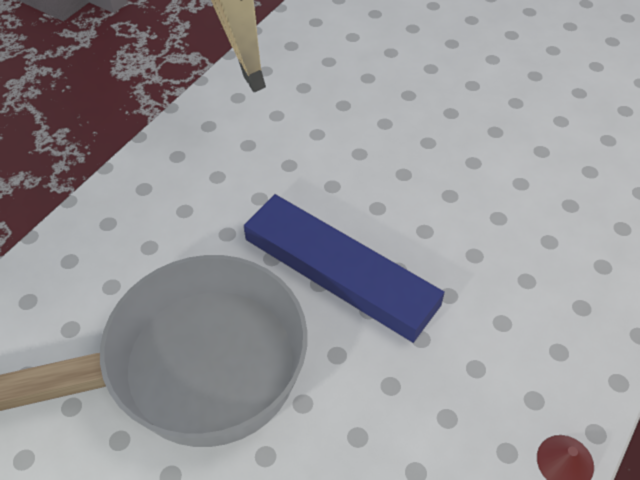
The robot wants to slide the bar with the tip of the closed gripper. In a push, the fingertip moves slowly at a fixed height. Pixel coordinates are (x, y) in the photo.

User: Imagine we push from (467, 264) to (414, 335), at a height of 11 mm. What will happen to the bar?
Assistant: It slides, and turns clockwise by about 25° (seen from above).
